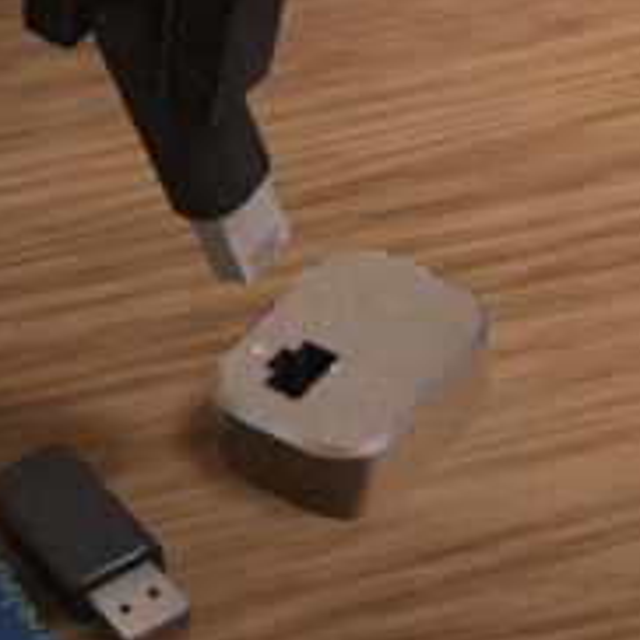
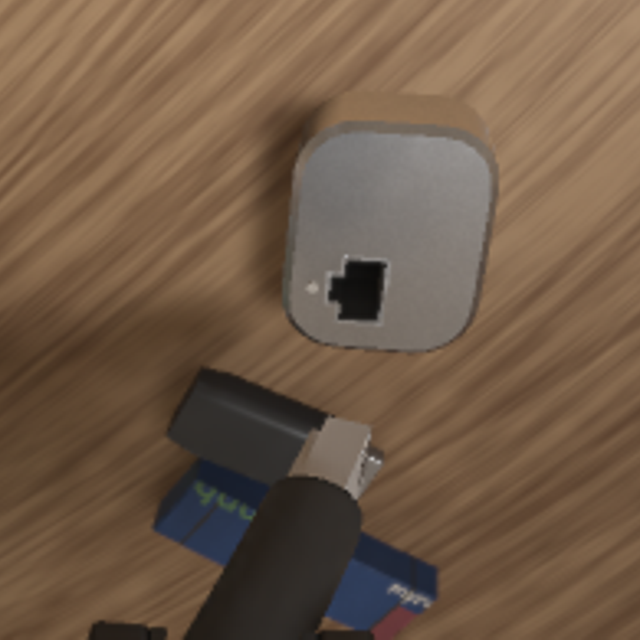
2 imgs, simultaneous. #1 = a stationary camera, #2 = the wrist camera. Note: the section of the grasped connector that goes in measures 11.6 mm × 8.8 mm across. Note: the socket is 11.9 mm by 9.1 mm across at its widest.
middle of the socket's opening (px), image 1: [301, 370]
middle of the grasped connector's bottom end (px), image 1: [253, 256]
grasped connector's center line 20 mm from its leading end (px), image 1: [211, 159]
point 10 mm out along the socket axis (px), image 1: [297, 326]
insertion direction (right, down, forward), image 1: [0.03, 0.61, 0.79]
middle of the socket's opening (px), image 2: [362, 291]
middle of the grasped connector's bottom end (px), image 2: [346, 448]
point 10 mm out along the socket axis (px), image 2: [360, 321]
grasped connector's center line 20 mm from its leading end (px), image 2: [301, 541]
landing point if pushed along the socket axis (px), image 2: [355, 335]
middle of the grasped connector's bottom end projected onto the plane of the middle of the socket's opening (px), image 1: [268, 404]

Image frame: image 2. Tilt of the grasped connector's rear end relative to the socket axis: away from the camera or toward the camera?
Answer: away

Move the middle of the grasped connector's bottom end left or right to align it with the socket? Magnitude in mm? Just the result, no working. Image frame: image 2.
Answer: 0.7 mm right

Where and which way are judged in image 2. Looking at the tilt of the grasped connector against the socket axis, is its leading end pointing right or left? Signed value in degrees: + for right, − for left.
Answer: 14

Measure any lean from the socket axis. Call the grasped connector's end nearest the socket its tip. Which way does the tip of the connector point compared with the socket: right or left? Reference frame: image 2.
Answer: Right

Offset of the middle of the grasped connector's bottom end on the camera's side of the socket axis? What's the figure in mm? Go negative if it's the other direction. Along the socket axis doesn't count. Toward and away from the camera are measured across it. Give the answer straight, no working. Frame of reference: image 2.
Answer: -8.9

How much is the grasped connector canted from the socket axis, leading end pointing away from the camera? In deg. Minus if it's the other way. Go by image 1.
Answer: -4

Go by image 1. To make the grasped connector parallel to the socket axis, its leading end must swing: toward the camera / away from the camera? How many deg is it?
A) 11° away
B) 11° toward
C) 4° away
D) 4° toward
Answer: C
